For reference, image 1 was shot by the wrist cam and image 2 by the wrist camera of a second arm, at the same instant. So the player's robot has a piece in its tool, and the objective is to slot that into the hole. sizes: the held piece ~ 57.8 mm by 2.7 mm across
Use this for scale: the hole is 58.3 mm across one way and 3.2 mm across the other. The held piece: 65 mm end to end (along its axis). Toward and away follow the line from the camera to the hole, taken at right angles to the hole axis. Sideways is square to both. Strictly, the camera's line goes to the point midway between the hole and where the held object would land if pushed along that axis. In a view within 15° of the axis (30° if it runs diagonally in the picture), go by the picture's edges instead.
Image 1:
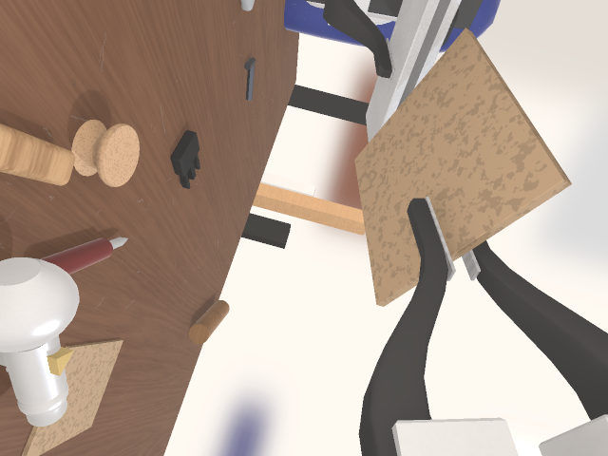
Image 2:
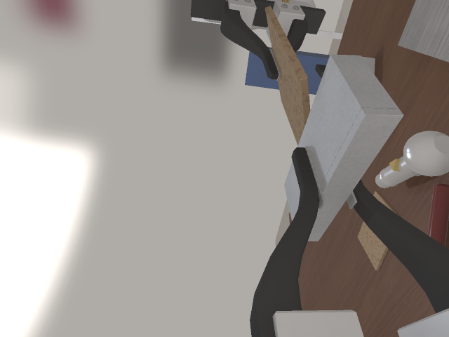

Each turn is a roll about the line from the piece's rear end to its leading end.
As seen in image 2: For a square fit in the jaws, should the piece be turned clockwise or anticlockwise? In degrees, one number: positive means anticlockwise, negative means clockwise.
-27
